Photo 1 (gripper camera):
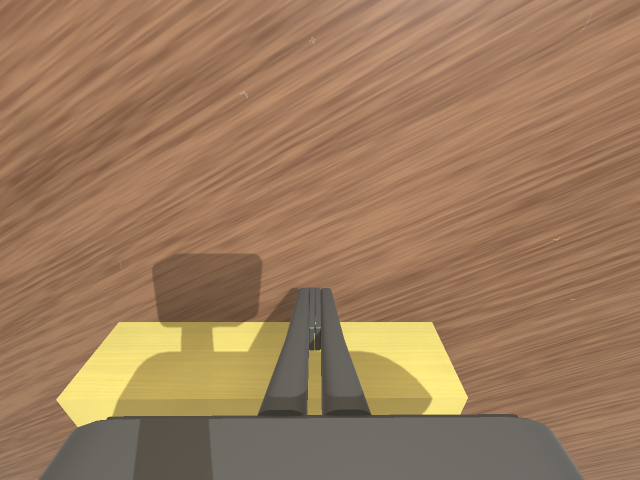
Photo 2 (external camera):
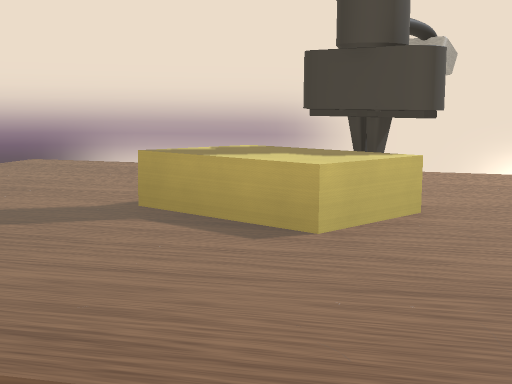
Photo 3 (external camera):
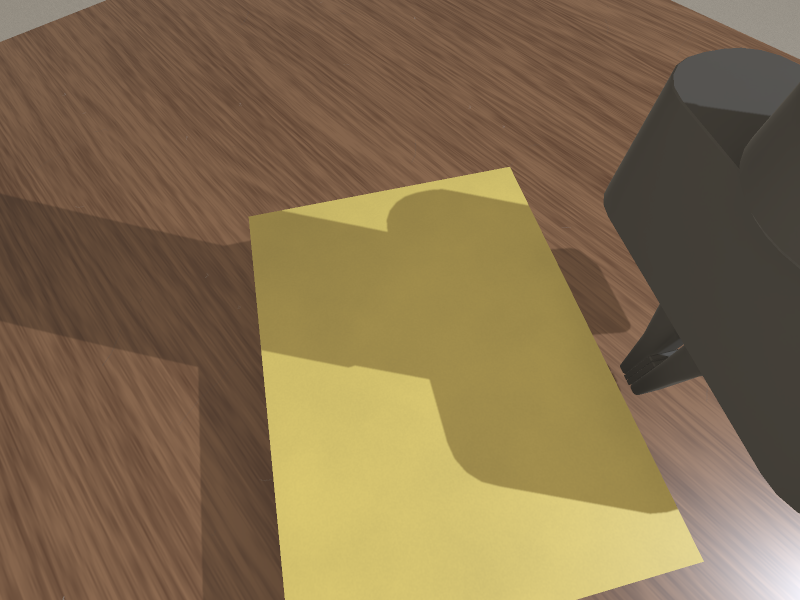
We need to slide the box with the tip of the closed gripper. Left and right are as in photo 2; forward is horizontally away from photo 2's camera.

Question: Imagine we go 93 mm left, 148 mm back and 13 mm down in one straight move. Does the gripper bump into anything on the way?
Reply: Yes.
